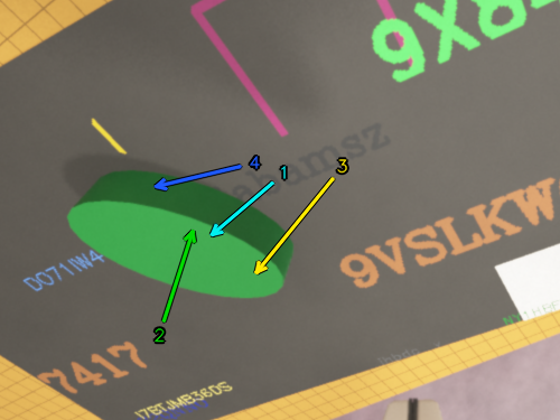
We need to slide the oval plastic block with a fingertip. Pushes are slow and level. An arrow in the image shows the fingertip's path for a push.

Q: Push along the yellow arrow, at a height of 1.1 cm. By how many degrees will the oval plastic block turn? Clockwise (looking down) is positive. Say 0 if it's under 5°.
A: 32

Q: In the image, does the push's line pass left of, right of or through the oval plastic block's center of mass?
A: Right of it

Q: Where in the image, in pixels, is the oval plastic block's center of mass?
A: (191, 236)

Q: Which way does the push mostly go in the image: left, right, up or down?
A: down

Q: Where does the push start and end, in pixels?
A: From (332, 179) to (256, 272)
